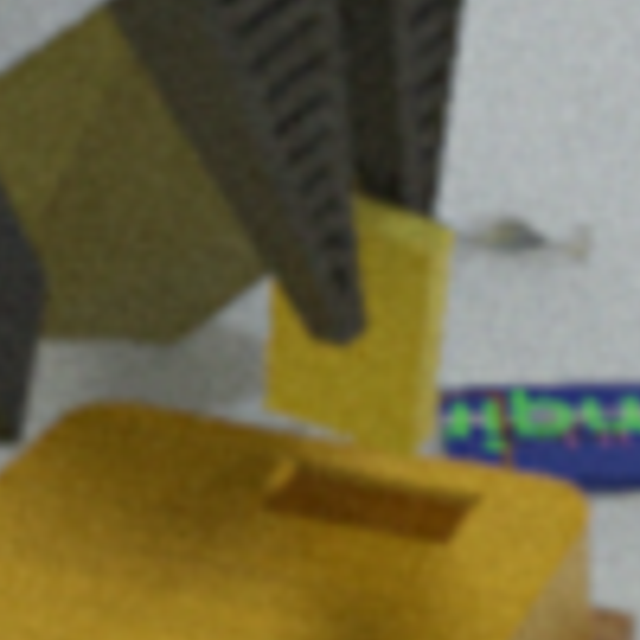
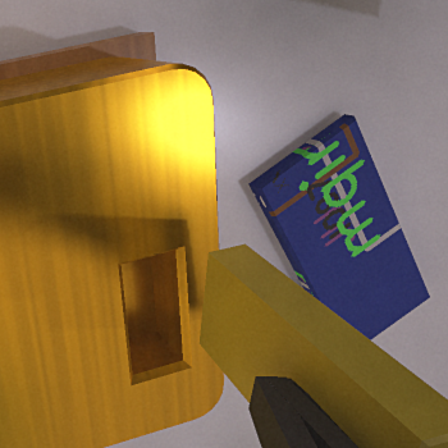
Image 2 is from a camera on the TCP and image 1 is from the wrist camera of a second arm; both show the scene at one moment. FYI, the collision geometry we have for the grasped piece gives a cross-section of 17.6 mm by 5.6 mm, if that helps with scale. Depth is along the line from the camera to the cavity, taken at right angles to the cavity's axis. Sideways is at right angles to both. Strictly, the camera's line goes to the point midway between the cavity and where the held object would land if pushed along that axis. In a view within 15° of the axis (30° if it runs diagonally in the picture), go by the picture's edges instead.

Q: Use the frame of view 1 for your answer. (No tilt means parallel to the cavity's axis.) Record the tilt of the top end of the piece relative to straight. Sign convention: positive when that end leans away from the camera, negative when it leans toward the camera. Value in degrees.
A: -5°
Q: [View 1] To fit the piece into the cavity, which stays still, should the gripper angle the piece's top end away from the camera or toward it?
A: Angle the top end 5 degrees away from the camera.
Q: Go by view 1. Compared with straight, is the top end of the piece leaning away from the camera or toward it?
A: Toward
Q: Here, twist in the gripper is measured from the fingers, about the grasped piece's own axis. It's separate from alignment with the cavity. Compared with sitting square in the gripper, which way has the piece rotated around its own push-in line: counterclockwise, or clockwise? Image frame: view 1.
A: It has rotated counterclockwise, by 9 degrees.
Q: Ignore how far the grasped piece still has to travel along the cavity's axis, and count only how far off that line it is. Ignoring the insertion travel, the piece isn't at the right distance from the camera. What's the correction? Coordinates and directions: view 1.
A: Bring it closer to the camera.
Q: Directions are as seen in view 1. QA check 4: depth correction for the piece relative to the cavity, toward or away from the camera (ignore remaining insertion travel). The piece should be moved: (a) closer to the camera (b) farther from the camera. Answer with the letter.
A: a
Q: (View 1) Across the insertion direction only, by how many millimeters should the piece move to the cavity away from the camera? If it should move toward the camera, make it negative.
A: -9.1 mm
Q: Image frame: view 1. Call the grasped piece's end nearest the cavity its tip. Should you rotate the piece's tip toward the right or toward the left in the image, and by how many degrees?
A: Toward the right, 7°
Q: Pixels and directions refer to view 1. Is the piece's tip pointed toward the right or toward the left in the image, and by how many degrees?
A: Toward the left, 7°
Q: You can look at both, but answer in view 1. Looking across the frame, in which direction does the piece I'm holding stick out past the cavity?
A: To the left.
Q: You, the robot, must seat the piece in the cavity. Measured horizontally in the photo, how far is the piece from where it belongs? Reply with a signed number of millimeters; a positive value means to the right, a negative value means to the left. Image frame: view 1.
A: -1.4 mm
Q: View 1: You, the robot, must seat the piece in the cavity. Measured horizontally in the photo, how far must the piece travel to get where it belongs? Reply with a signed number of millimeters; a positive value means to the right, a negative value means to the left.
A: +1.4 mm
